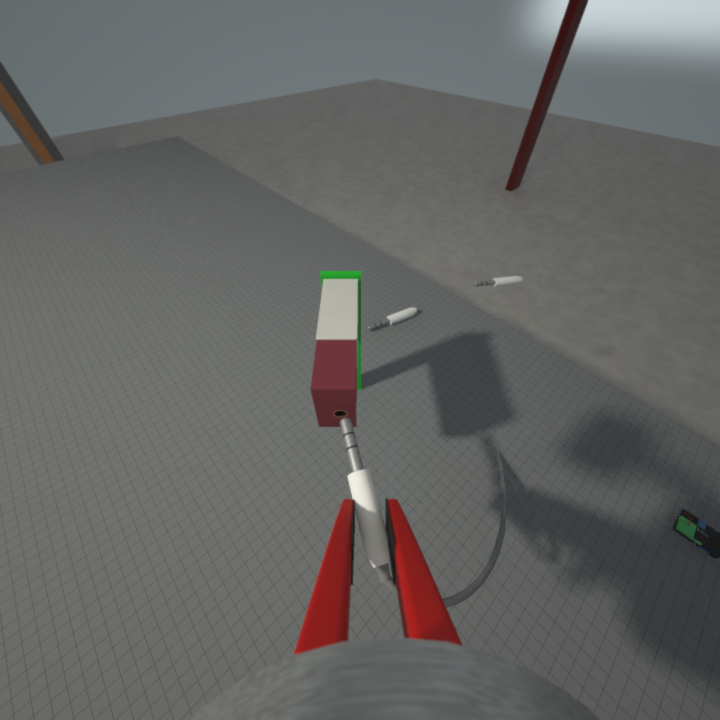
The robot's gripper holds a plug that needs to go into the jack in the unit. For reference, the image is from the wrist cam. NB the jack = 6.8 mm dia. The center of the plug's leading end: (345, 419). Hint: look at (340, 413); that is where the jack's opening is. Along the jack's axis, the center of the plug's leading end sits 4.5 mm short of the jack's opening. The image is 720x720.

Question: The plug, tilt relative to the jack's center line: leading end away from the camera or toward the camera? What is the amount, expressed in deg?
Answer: toward, 4°
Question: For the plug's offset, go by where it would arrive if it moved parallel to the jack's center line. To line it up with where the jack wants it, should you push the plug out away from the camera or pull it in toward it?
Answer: Push out
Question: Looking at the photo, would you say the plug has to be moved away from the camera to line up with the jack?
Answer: Yes
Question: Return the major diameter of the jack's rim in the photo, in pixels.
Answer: 12 px
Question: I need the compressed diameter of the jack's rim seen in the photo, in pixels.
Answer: 6 px
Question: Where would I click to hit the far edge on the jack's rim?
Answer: (340, 416)
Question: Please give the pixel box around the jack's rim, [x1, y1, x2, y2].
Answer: [334, 410, 346, 416]
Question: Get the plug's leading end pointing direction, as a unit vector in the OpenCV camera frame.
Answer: [-0.26, -0.79, 0.55]
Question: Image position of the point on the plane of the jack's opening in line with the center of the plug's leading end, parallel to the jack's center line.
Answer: (345, 412)
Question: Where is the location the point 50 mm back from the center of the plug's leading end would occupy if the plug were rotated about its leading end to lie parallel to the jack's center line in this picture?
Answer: (341, 518)
